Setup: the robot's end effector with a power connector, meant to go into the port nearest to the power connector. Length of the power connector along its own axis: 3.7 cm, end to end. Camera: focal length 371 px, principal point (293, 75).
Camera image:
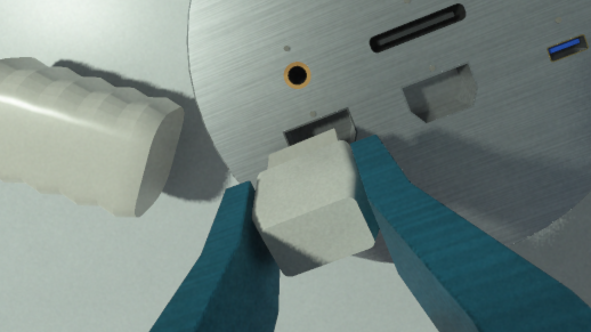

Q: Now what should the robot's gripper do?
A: Swing the power connector's tail end 3° left and 12° to the near side, pivoting on its tip. Turn it 2° clockwise, as seen from its tail end. Move the power connector 4.8 mm right and 4.0 mm to the near side. Then slide it straight in.
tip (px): (310, 158)
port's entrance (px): (323, 139)
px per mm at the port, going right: 2.8
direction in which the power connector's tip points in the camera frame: [-0.01, -0.30, 0.95]
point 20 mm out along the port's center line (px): (325, 157)
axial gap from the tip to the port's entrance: 8.5 mm
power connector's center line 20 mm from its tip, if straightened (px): (309, 181)
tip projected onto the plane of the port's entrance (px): (310, 151)
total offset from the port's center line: 6.2 mm
